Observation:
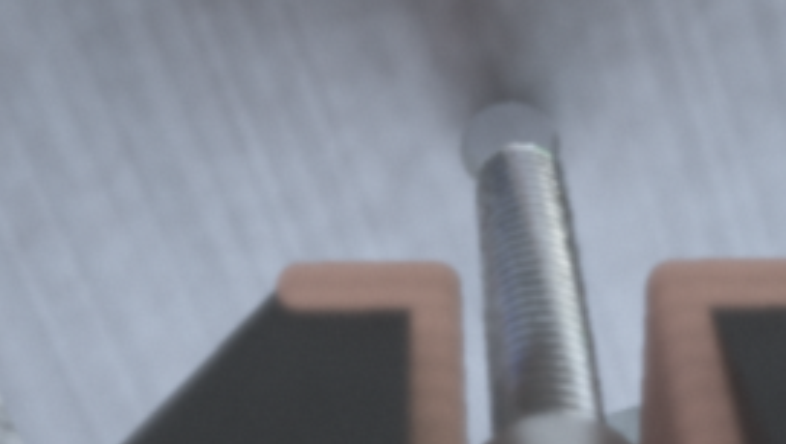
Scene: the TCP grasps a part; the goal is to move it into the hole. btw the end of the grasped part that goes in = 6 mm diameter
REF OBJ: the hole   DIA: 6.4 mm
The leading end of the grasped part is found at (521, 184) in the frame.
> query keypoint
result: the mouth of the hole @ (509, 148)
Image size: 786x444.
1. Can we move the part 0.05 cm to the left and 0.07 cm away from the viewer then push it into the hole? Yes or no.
No. That move goes the wrong way. Move the part 0.05 cm to the left and 0.07 cm toward the viewer. Then push it straight in.
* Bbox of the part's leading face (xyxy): [475, 141, 566, 225]
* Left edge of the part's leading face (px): (475, 189)
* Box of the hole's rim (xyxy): [460, 102, 559, 194]
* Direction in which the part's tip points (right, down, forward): [0.01, -0.50, 0.86]
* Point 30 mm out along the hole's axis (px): (529, 367)
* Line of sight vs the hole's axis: 23 degrees
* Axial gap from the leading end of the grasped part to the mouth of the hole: 0.43 cm
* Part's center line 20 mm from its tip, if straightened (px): (535, 328)
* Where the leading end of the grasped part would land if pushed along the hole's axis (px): (518, 157)
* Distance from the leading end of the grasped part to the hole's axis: 0.08 cm
